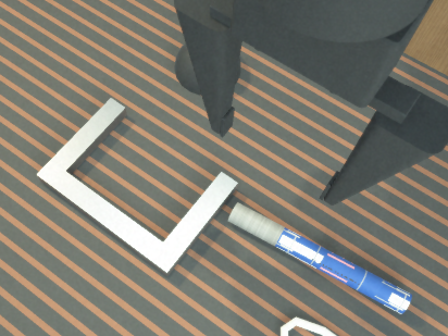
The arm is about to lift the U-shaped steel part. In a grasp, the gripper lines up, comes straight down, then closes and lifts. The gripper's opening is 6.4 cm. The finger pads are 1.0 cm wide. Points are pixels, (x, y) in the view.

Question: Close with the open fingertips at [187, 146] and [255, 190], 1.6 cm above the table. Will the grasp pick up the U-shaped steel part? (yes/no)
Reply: no
